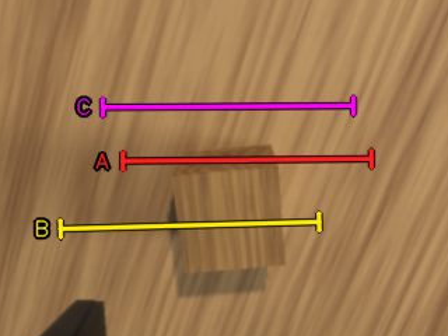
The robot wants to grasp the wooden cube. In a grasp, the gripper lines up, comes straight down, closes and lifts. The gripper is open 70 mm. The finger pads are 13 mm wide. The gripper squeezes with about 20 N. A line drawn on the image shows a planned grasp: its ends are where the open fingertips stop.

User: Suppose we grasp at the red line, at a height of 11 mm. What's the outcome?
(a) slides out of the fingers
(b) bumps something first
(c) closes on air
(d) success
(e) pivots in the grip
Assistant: d
